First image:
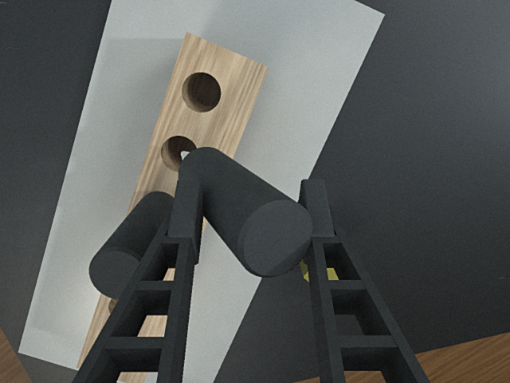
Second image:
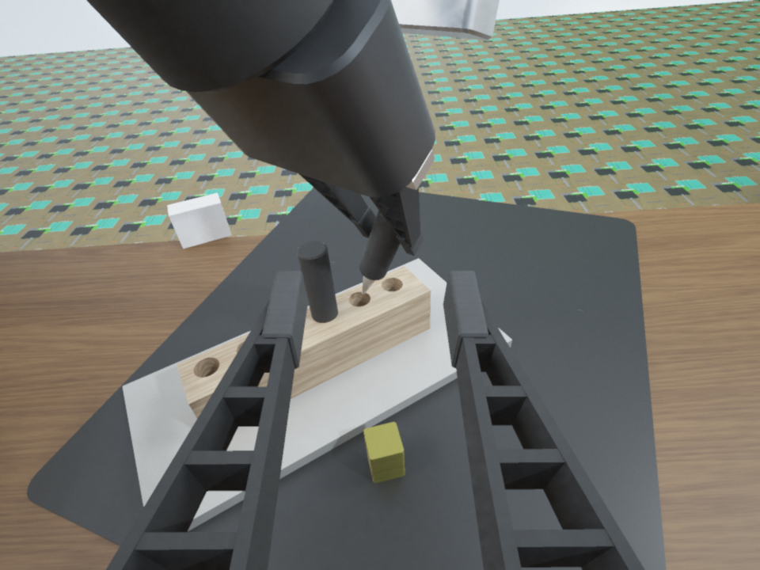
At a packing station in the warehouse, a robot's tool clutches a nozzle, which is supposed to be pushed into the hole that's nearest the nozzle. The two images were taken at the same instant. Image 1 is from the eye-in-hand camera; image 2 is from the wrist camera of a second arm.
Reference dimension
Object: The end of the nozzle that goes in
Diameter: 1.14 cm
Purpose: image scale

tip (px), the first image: (183, 153)
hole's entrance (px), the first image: (179, 154)
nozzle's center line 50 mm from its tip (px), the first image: (225, 192)
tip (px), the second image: (363, 292)
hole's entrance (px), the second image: (359, 299)
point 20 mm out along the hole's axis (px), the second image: (356, 277)
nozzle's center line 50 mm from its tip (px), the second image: (381, 249)
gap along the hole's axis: 6.0 mm
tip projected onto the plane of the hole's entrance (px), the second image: (364, 299)
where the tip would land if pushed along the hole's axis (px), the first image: (186, 150)
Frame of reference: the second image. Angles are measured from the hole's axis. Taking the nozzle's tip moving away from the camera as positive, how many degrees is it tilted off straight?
17.4°
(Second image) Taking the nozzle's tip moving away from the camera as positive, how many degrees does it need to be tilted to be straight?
-17.4°
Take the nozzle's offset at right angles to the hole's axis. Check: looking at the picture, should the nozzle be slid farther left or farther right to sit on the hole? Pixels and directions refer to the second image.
Farther left
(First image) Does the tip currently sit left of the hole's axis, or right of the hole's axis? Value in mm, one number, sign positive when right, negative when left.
+2.8
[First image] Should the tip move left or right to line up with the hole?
left
